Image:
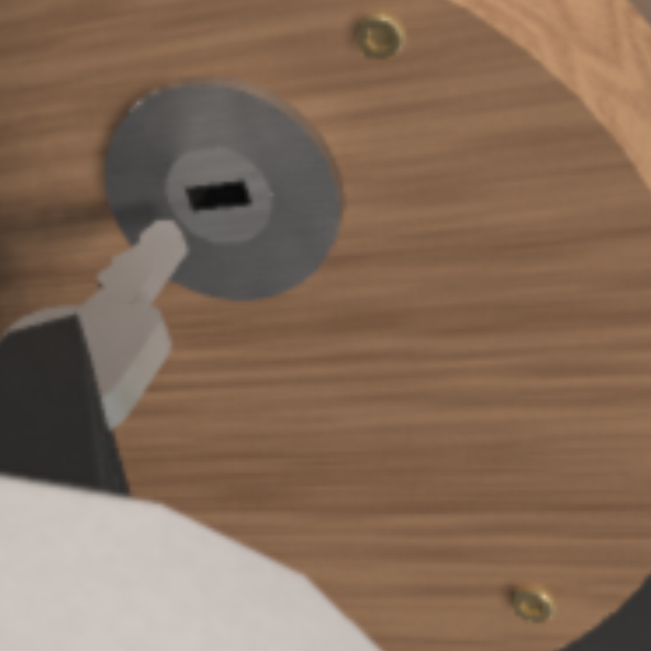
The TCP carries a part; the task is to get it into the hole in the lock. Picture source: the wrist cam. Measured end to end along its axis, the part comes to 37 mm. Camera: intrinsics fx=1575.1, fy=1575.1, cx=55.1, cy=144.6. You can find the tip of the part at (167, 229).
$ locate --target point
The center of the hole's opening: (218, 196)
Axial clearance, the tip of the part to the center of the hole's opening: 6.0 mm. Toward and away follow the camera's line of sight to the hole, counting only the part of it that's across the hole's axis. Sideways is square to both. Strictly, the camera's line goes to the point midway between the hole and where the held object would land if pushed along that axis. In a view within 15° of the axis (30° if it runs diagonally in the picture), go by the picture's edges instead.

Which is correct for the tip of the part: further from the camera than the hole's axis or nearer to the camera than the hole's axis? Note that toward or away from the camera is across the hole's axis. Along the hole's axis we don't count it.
Further
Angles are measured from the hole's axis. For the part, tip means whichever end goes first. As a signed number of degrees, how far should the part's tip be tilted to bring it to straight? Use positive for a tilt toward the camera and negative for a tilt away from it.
-4°
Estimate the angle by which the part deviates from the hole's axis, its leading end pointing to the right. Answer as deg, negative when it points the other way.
2
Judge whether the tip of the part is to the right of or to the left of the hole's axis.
Left
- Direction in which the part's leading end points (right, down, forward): [0.43, -0.48, 0.76]
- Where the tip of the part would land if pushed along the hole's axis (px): (184, 205)
